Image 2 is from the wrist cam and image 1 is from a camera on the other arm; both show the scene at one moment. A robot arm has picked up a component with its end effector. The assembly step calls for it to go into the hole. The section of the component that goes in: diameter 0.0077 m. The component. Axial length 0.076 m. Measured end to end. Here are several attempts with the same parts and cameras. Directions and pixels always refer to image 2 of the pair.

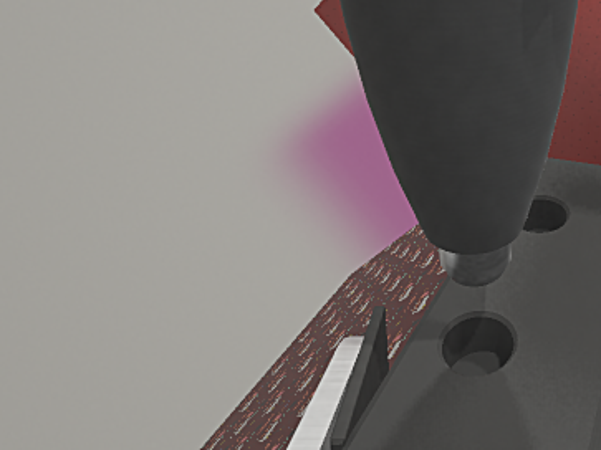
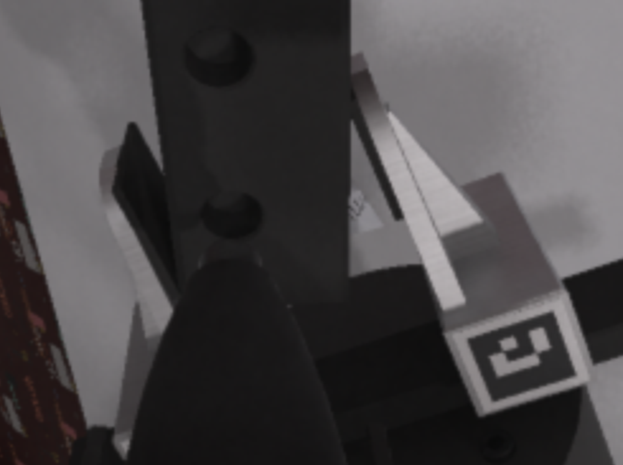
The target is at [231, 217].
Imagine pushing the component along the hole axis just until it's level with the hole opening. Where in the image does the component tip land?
[229, 208]
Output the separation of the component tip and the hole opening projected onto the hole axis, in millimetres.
9.2 mm

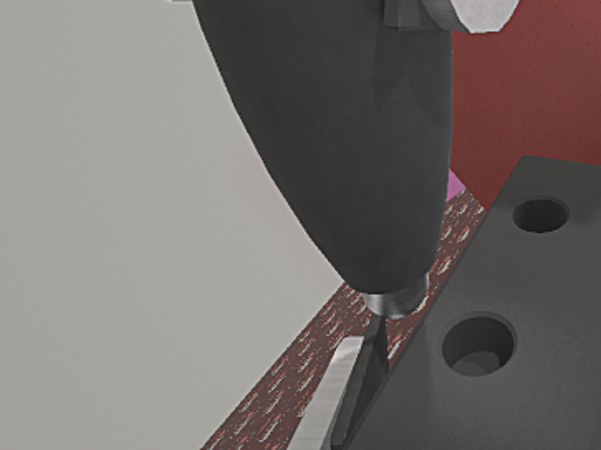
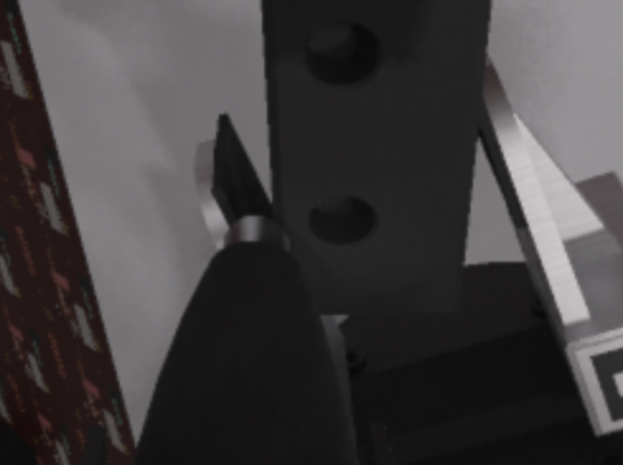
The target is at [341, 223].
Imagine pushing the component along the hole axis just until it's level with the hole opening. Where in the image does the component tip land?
[256, 219]
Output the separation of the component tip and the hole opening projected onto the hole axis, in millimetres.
2.5 mm

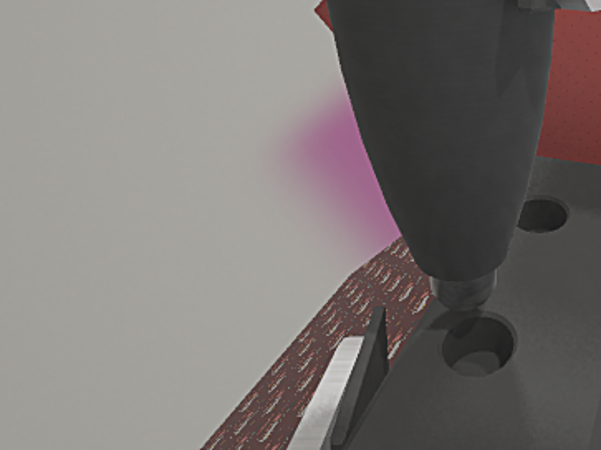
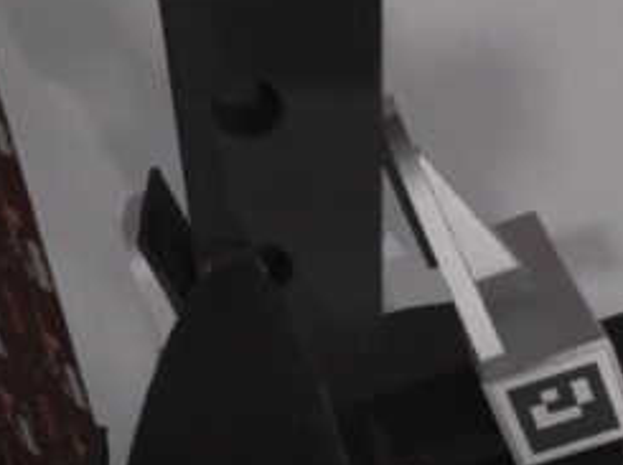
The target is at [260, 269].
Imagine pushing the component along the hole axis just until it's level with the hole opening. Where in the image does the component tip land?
[235, 249]
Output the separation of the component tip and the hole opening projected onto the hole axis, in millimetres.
3.1 mm

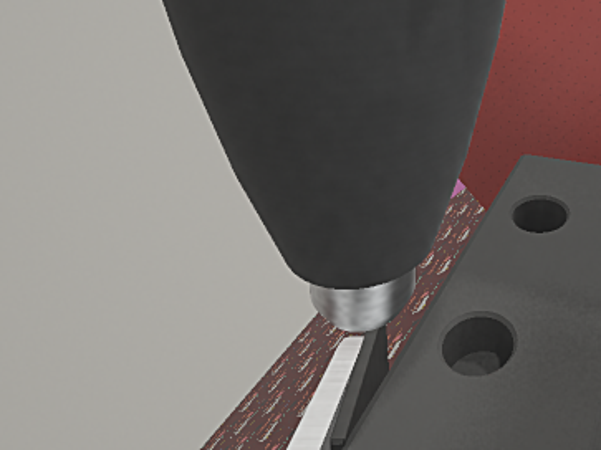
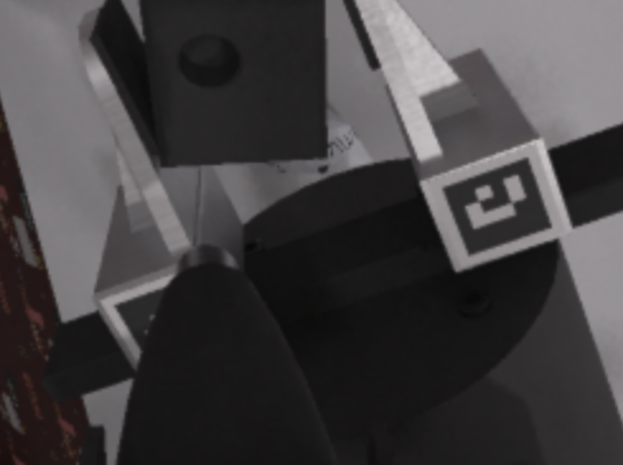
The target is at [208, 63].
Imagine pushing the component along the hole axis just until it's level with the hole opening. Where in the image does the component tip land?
[208, 161]
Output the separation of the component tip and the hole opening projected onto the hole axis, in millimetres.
20.7 mm

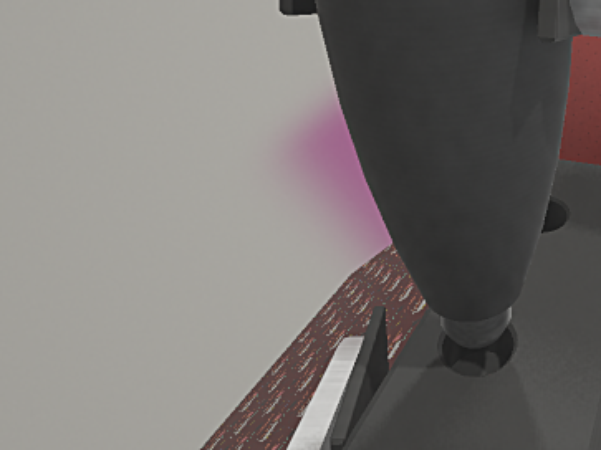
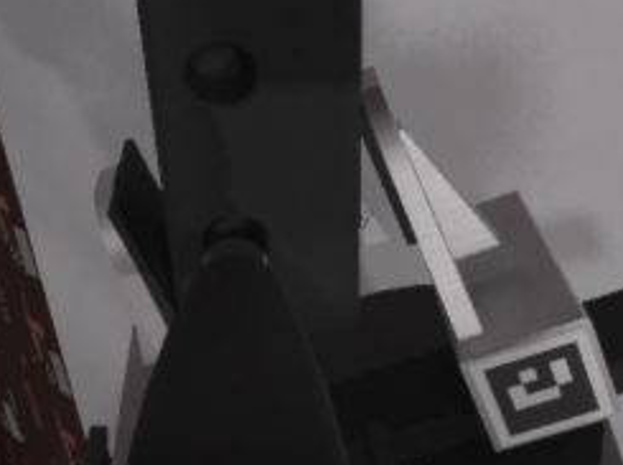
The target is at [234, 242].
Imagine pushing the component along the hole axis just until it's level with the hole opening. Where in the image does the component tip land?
[234, 242]
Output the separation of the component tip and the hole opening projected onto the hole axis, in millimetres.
2.4 mm

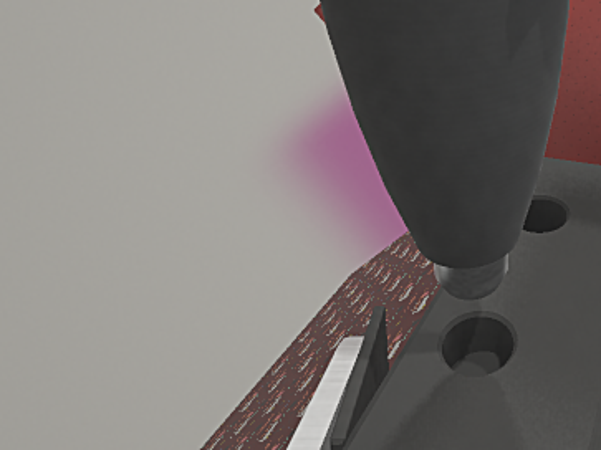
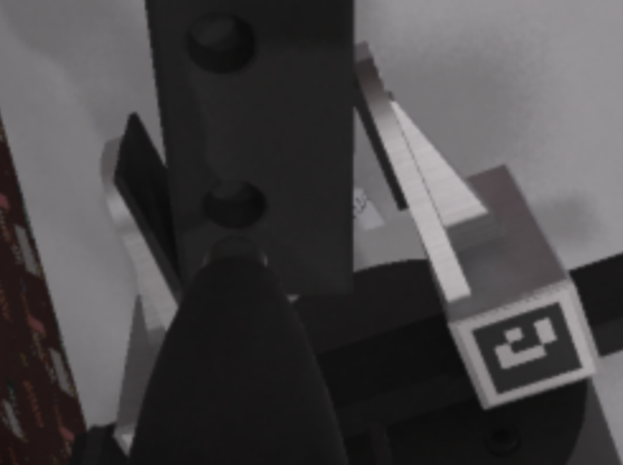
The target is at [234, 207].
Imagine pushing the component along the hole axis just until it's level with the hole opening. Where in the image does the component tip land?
[234, 207]
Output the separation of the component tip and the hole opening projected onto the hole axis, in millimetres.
9.1 mm
